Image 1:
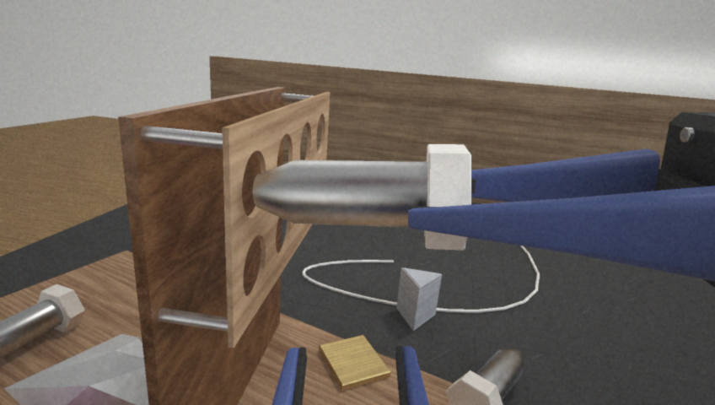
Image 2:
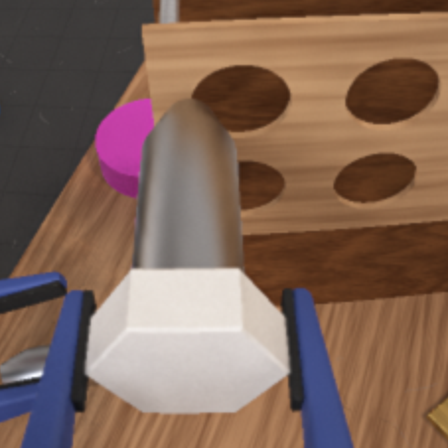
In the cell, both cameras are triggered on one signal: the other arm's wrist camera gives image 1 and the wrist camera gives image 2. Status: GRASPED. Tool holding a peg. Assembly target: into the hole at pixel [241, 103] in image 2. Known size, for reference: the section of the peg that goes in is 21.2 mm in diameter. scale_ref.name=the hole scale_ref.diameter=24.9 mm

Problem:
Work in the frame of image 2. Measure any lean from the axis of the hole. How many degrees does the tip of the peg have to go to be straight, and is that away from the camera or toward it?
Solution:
5°, toward the camera

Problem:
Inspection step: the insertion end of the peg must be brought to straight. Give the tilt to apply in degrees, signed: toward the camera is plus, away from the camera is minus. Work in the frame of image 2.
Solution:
5°

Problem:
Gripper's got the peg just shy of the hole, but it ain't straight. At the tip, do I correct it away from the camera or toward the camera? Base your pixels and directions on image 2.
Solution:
Toward

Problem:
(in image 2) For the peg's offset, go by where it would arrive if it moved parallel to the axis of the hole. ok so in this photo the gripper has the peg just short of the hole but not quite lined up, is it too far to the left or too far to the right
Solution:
too far to the left

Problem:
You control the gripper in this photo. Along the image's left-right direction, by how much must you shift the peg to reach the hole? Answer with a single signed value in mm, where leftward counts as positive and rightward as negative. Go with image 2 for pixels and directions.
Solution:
-12.6 mm

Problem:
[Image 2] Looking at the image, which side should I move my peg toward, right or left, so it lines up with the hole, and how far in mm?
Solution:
Right, 12.6 mm

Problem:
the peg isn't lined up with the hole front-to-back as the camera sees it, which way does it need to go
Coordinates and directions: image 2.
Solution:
back, away from the camera

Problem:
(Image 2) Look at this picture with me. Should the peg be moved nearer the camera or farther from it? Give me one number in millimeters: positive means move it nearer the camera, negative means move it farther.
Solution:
-1.9 mm
